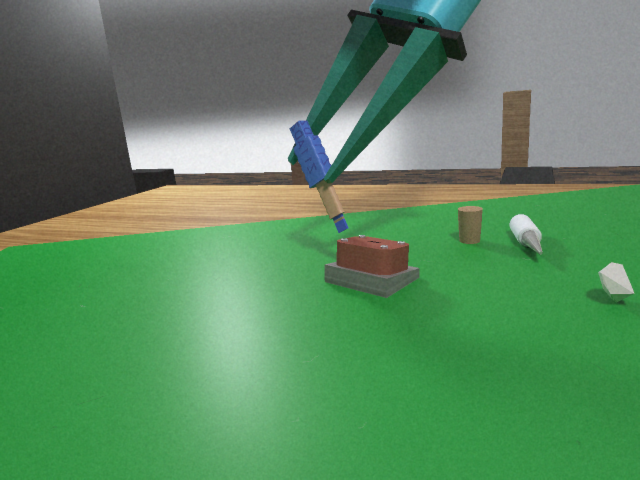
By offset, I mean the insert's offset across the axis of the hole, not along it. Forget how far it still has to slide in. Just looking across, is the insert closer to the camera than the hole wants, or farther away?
farther away
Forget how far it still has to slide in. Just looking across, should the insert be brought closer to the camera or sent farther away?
closer
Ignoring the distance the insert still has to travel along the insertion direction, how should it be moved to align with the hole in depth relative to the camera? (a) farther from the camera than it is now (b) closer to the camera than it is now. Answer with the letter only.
b
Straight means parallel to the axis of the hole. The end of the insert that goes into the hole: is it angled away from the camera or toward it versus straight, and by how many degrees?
Toward the camera, 16°
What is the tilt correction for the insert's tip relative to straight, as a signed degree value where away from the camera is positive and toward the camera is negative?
+16°
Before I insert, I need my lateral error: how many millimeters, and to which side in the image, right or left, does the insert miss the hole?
20 mm, left
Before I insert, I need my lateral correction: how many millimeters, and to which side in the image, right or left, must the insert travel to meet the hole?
20 mm, right
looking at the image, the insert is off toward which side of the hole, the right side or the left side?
the left side
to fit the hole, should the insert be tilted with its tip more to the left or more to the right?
left
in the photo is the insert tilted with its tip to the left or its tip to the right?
right
